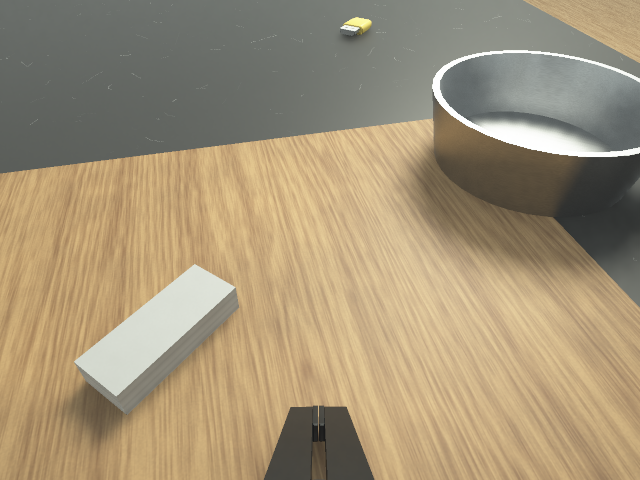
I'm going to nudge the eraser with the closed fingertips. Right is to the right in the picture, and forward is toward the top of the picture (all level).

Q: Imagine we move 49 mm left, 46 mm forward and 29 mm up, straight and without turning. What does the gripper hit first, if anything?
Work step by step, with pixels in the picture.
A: Path of the gripper's tip: (318, 413) to (172, 241)
Height above the table: 4 mm to 33 mm
Nothing is in the way.
Answer: Nothing
